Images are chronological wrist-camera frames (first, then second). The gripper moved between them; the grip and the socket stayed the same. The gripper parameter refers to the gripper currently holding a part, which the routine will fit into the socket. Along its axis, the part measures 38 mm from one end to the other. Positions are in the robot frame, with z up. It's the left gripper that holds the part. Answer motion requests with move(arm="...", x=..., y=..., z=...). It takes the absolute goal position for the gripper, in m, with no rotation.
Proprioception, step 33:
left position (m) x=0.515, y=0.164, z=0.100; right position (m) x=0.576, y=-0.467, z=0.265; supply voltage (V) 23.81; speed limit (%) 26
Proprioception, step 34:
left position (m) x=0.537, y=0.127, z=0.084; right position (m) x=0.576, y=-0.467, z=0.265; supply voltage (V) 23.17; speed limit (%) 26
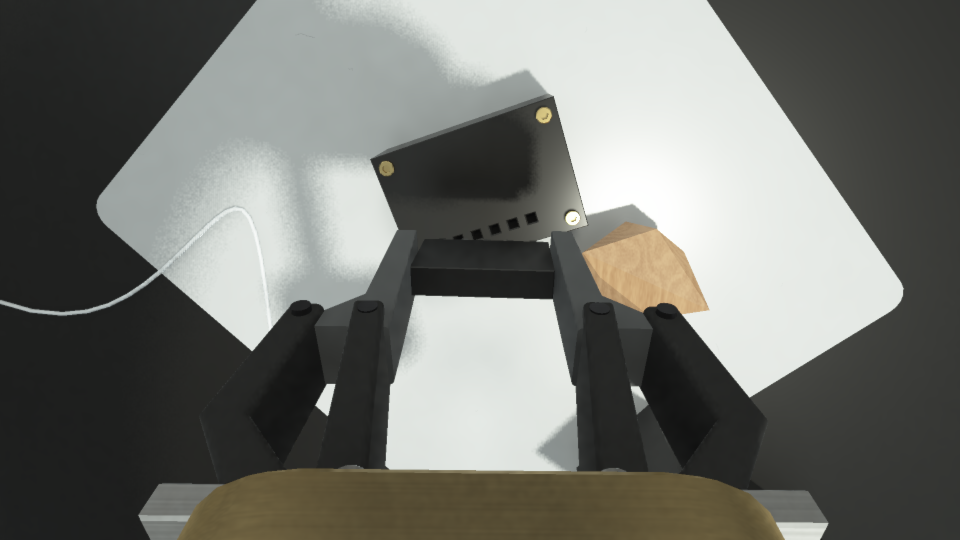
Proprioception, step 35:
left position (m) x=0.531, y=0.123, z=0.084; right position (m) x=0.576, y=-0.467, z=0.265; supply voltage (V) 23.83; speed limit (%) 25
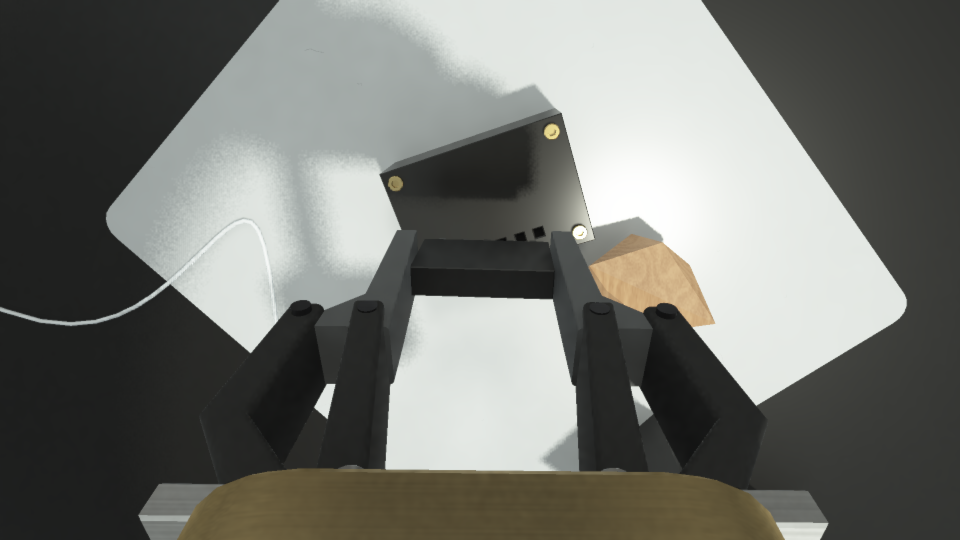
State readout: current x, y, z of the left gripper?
x=0.531, y=0.123, z=0.084
